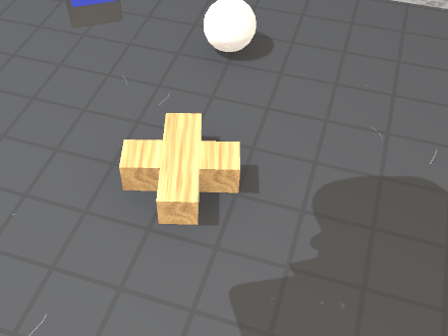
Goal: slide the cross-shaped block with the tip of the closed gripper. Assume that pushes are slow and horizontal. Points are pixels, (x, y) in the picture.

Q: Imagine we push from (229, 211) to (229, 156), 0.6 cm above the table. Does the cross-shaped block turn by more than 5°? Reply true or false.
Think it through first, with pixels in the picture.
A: In the picture, it goes mostly up.
The center of mass is at (181, 166). Projected to the push's height, it's at (181, 171).
The push's line passes right of the center of mass.
Pushing up, right of the center of mass, turns it counterclockwise.
Answer: true
